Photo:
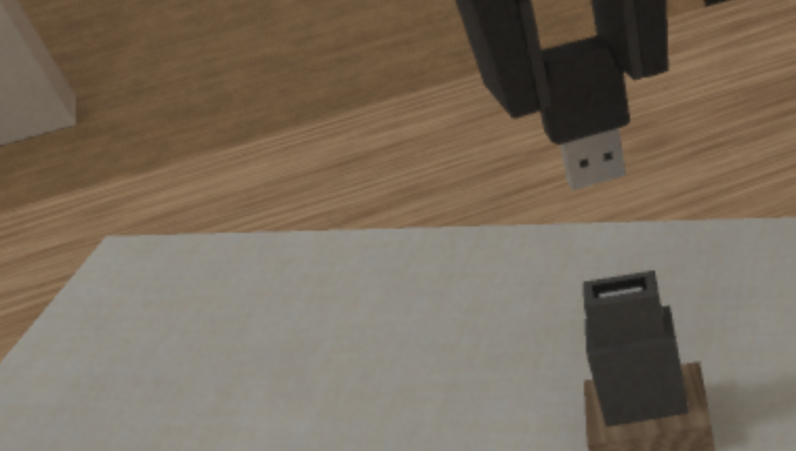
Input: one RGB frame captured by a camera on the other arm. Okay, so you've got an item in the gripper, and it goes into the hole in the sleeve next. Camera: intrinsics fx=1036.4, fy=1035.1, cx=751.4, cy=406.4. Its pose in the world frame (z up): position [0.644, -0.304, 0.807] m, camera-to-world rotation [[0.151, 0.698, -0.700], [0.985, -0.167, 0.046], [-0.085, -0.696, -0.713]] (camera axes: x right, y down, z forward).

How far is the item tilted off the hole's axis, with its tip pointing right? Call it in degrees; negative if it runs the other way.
-2.4
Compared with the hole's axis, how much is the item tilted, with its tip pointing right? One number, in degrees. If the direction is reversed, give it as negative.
-2.4
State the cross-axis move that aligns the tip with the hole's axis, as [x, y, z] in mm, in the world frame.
[4.5, 0.0, 0.0]
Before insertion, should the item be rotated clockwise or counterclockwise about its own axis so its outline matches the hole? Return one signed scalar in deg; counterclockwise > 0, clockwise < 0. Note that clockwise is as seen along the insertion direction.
-17.4
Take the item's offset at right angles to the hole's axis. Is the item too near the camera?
No
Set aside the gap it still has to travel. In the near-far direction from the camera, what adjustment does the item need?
Move it nearer the camera.
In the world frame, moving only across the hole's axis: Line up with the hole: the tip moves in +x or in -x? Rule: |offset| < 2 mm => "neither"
+x
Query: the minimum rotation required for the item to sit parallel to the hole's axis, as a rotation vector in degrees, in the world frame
[2, 0, 0]
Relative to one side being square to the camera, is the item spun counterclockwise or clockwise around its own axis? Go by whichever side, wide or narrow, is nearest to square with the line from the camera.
Counterclockwise
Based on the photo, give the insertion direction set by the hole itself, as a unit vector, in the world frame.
[0.00, 0.00, -1.00]
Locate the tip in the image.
(596, 178)
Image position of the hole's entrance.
(619, 287)
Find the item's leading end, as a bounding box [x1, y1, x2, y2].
[566, 165, 626, 191]
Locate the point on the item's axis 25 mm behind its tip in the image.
(577, 68)
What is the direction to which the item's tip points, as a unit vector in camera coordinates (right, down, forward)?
[0.04, 0.70, 0.71]
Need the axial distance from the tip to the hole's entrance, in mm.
26.3 mm
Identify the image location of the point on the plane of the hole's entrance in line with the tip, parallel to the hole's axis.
(618, 275)
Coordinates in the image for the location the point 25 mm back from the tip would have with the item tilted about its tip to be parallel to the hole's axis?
(572, 69)
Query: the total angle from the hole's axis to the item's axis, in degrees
2.4°
